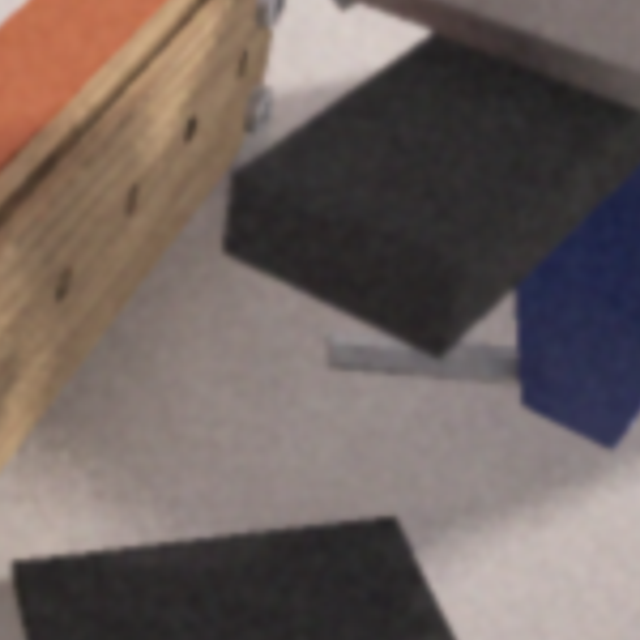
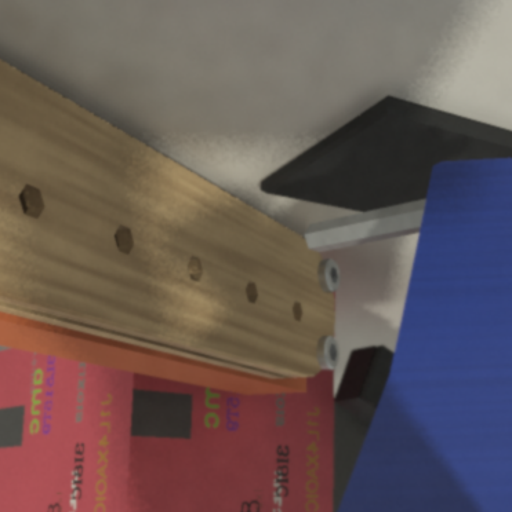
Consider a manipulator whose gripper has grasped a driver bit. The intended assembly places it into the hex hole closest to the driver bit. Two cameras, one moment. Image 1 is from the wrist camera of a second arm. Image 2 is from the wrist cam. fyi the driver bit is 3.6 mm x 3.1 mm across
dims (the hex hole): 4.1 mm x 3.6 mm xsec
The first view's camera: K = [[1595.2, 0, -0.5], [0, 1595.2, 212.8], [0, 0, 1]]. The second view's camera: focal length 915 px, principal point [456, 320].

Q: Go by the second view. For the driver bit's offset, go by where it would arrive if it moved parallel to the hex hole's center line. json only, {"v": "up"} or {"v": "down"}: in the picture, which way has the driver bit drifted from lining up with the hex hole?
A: {"v": "down"}
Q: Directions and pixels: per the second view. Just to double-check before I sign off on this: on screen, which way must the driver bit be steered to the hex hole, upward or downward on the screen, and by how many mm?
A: Upward, 2 mm
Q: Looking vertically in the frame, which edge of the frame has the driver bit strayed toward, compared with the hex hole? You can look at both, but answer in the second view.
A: The bottom edge
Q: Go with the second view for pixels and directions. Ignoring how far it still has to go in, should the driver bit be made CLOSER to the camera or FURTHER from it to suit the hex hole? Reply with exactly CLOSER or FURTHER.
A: FURTHER
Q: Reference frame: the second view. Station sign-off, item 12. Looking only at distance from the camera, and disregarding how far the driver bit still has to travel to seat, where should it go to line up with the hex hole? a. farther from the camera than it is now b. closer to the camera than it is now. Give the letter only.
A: a
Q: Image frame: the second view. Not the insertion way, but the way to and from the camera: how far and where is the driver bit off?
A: 1 mm too close to the camera
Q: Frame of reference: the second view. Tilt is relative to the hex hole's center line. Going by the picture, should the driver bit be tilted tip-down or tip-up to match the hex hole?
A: tip-up
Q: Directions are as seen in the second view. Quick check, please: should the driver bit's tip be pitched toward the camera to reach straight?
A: Yes
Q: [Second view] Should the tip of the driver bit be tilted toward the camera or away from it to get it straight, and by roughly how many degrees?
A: Toward the camera, 18°
